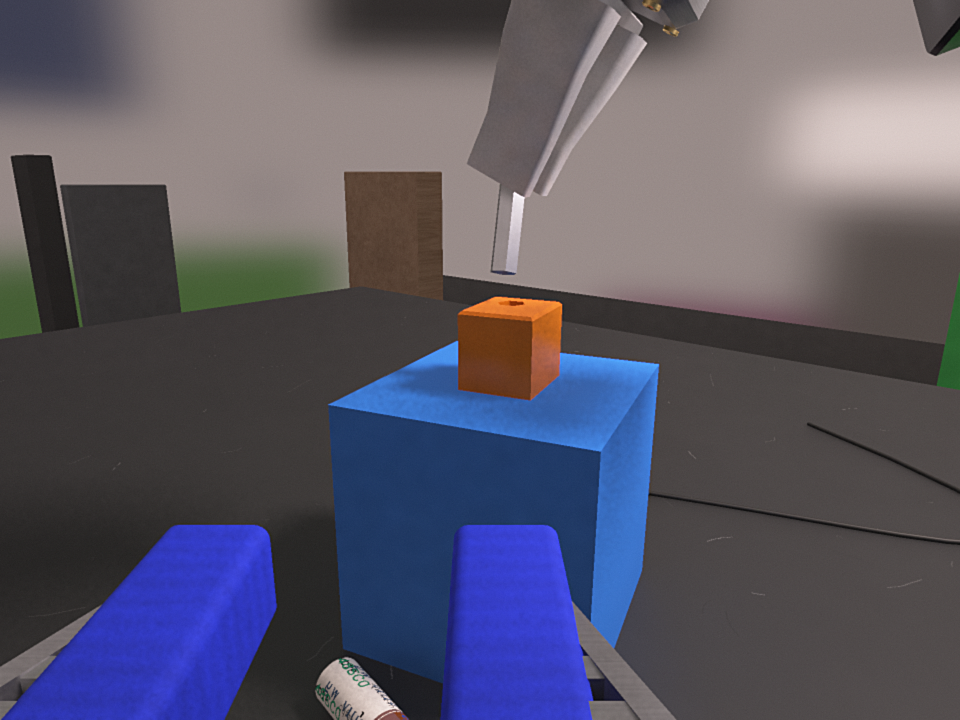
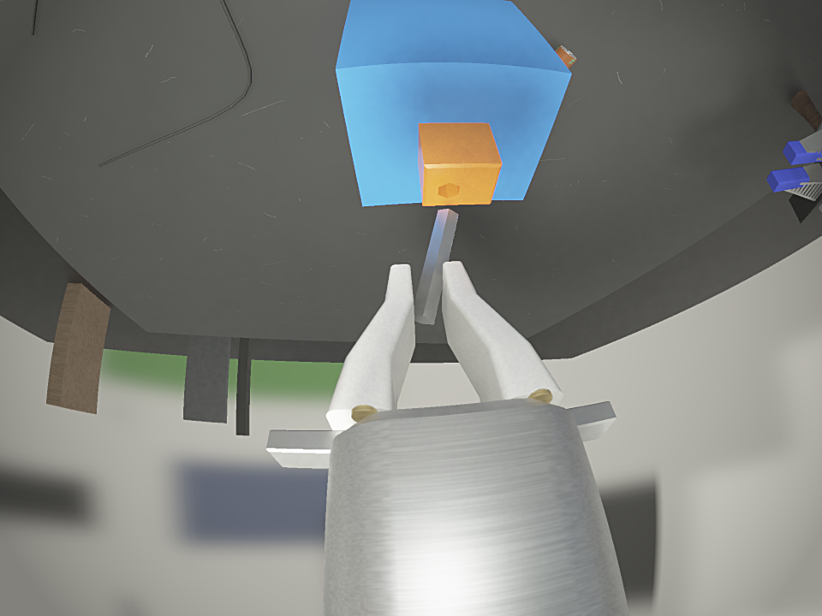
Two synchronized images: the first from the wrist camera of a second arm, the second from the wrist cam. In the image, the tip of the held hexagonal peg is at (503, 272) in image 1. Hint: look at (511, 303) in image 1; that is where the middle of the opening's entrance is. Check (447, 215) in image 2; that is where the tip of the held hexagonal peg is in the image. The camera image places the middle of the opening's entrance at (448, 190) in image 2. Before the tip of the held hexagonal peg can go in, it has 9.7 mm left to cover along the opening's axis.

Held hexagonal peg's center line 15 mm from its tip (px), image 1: (508, 228)
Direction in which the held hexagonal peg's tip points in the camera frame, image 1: [-0.11, 0.99, -0.02]
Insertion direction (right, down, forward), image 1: [-0.01, 0.96, 0.27]
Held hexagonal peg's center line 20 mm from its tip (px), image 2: (437, 259)
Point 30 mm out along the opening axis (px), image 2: (459, 255)
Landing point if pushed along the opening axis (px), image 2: (444, 196)
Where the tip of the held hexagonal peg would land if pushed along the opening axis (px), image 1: (502, 301)
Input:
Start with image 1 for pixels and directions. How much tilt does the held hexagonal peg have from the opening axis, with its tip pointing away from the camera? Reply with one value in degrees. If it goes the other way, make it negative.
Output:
-17.0
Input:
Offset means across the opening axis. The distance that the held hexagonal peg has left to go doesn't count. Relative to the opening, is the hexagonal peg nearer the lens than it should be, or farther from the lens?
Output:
Farther
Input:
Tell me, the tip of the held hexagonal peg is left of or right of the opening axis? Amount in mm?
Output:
2.9 mm left
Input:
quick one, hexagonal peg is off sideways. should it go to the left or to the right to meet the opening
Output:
to the right
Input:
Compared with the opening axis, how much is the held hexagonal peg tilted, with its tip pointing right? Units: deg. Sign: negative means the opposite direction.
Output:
-5.0
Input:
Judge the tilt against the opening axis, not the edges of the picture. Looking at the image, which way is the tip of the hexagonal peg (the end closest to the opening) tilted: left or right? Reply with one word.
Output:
left
